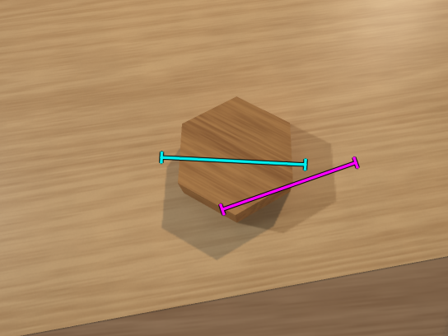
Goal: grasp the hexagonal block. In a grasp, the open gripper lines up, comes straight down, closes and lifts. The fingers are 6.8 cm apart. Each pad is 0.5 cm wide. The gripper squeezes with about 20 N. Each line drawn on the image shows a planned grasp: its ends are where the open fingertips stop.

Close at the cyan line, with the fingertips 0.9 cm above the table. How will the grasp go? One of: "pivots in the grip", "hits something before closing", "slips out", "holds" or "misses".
holds
